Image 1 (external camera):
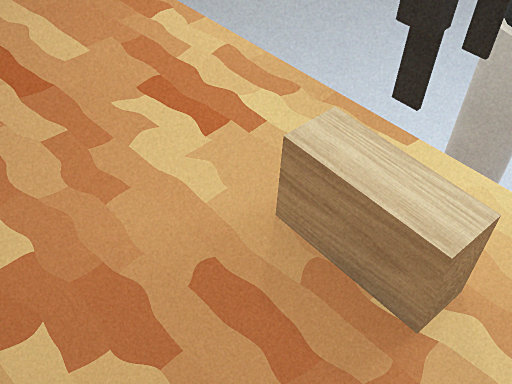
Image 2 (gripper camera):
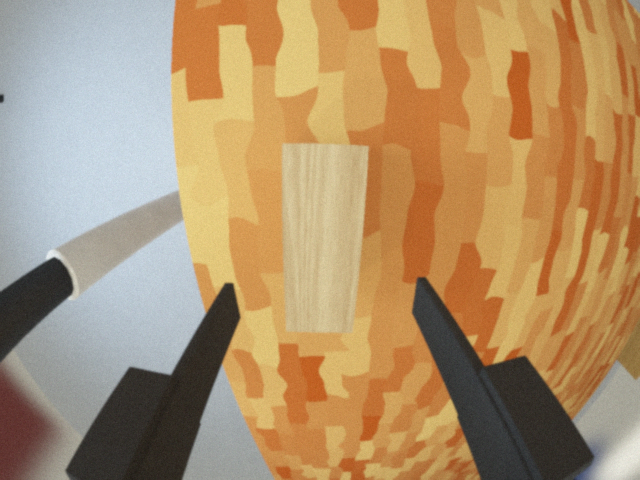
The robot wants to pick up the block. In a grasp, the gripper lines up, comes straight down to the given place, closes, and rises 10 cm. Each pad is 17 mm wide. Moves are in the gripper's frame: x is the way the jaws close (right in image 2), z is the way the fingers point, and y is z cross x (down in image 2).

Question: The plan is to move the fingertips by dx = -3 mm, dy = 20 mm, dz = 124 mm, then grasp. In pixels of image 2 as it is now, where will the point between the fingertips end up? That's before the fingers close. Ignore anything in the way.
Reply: (320, 238)

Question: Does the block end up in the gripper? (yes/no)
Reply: yes

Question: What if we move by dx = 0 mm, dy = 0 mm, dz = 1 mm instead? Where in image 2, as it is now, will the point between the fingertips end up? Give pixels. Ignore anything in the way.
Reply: (325, 298)

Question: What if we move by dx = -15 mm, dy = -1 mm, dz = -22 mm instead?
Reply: (278, 336)
